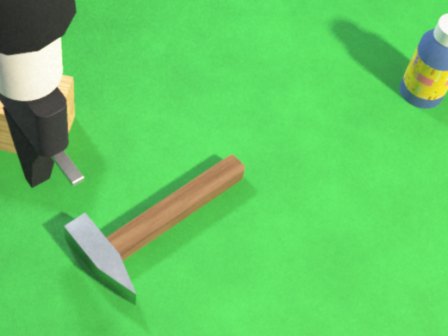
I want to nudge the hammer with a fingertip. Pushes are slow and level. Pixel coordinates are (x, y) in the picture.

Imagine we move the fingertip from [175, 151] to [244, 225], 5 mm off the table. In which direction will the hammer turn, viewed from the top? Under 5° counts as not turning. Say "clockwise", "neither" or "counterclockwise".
clockwise
